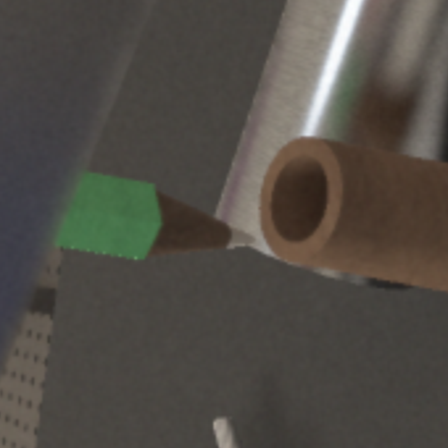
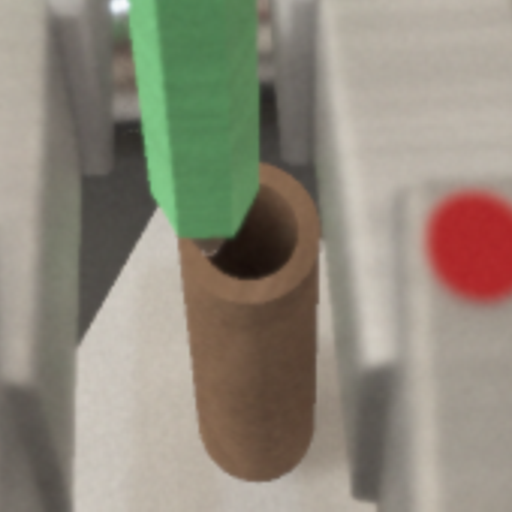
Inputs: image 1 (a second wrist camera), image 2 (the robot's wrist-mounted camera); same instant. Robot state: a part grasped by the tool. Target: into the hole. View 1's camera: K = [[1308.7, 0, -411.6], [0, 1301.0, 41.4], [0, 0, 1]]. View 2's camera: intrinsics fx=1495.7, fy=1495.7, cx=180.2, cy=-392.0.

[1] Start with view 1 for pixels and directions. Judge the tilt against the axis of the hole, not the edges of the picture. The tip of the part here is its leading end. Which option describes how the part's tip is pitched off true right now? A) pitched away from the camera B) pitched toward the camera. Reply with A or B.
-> A
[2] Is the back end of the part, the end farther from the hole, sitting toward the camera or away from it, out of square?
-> Toward the camera
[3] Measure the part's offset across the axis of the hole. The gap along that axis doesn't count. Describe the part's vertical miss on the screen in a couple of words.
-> Too far down
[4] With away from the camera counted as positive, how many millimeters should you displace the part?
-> 2.9 mm
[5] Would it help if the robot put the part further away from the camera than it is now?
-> Yes
